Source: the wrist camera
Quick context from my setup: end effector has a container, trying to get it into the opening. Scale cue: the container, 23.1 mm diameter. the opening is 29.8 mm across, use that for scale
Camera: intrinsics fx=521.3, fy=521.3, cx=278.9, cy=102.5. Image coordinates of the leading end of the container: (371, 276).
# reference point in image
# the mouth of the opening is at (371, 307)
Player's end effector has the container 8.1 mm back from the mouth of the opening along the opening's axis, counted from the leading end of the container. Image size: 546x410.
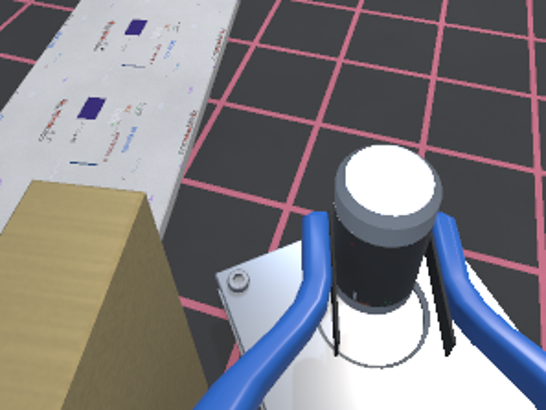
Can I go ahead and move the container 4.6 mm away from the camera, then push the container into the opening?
No. That move goes the wrong way. Shift the container 4.6 mm towards the camera. Then push it straight in.

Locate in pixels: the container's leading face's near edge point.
(363, 308)

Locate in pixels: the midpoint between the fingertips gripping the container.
(376, 217)

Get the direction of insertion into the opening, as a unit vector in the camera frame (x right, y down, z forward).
[0.01, 0.71, 0.70]

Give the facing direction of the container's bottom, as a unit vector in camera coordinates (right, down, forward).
[0.03, 0.72, 0.70]

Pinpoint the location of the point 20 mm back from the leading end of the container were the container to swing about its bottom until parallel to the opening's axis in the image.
(380, 238)

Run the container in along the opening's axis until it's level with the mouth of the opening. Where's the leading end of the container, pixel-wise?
(367, 290)
